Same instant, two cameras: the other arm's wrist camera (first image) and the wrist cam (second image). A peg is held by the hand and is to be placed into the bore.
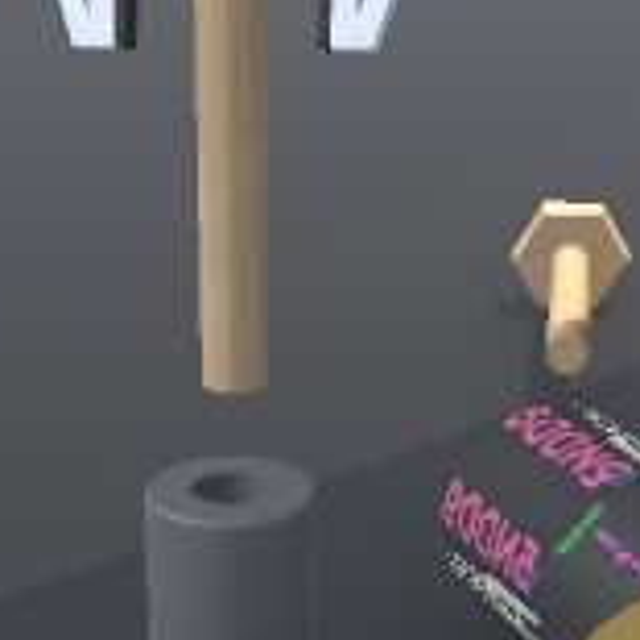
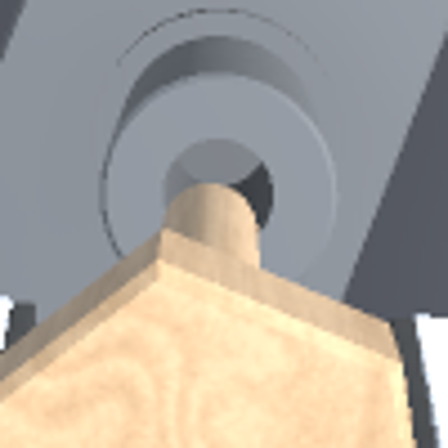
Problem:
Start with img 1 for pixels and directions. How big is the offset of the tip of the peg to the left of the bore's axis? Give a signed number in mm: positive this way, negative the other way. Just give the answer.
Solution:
-0.6

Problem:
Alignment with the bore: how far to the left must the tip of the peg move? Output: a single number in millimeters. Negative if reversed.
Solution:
0.6

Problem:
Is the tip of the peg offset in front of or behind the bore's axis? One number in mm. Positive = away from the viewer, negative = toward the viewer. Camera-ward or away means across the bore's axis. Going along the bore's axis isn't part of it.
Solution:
0.3
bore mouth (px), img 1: [230, 487]
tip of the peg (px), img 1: [234, 381]
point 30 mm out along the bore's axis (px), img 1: [225, 178]
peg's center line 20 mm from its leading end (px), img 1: [232, 170]
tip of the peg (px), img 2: [209, 232]
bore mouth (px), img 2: [218, 194]
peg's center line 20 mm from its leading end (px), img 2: [205, 309]
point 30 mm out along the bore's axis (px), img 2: [216, 299]
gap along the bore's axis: 10.6 mm
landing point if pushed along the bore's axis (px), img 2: [210, 200]
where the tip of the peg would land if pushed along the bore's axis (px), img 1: [236, 486]
